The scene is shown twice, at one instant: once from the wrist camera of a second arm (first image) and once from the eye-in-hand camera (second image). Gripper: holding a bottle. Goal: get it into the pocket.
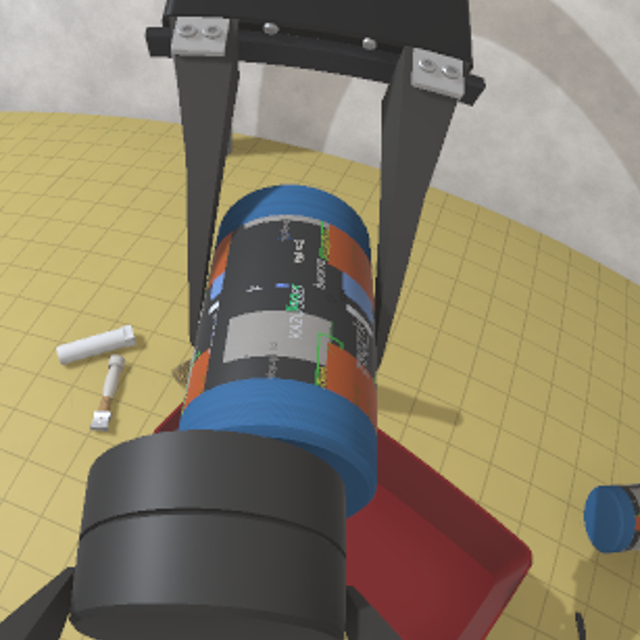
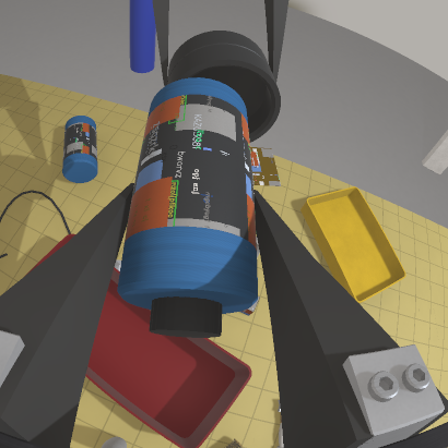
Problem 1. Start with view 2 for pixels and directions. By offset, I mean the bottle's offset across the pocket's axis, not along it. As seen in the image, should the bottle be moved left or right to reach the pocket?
Right
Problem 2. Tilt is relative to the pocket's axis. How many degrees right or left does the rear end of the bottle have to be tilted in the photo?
4° right.
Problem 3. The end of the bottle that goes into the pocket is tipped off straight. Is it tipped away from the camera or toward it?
toward
